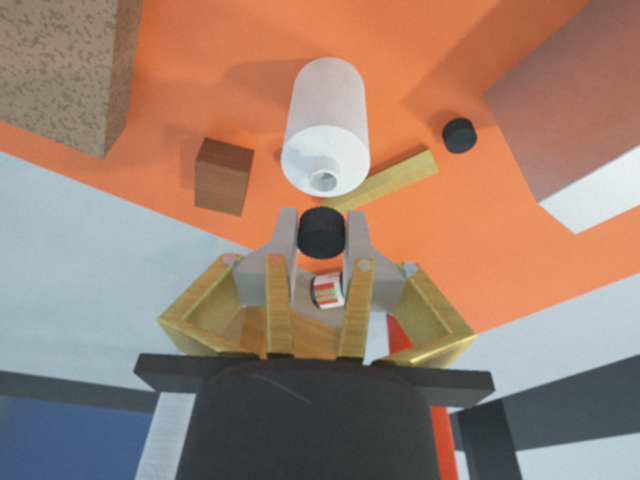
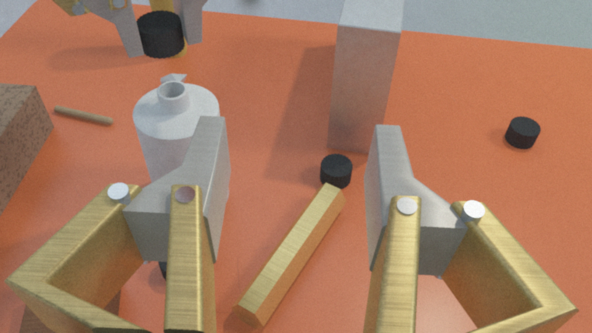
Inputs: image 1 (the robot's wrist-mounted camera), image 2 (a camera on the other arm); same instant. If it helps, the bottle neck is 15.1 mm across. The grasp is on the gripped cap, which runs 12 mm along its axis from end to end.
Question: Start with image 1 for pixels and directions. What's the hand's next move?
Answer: It's lined up and straight, so slide it straight on.
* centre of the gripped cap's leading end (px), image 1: [322, 222]
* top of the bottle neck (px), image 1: [324, 182]
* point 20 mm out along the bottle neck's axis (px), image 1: [322, 213]
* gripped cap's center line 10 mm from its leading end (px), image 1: [321, 240]
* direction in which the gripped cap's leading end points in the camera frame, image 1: [0.04, -0.78, 0.63]
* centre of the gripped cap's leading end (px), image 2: [163, 46]
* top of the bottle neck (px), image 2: [172, 89]
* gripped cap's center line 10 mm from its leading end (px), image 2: [159, 26]
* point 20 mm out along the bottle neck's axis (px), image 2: [165, 56]
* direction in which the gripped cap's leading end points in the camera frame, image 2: [-0.02, 0.68, 0.74]
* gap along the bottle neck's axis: 25 mm
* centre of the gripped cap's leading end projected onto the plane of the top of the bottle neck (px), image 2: [172, 89]
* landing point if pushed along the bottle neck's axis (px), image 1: [324, 182]
